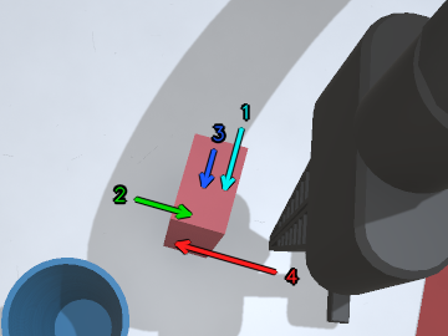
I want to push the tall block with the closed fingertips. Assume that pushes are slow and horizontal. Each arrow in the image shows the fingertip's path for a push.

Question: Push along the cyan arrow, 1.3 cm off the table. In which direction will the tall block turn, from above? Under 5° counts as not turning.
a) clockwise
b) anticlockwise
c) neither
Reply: a

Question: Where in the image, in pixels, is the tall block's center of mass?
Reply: (201, 202)

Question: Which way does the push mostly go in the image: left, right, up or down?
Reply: down

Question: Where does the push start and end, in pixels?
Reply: From (241, 129) to (225, 187)
